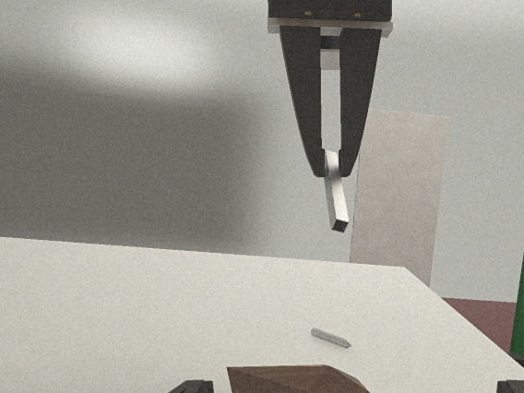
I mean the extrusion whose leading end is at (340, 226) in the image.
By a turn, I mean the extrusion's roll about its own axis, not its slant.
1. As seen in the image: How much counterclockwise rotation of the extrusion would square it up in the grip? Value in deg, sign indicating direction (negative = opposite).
18
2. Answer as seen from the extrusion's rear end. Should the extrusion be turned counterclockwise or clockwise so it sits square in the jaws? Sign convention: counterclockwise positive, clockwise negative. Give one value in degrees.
-18
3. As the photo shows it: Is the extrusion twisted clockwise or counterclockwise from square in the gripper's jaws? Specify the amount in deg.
clockwise, 18°
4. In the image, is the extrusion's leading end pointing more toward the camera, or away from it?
toward
